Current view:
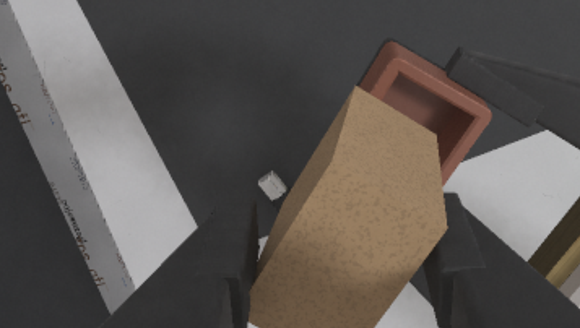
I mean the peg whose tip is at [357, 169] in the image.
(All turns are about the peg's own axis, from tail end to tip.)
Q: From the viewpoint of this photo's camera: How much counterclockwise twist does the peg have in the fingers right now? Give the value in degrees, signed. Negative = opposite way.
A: -31.7
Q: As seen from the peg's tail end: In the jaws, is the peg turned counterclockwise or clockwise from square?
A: Clockwise
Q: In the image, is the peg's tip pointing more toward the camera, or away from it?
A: Away
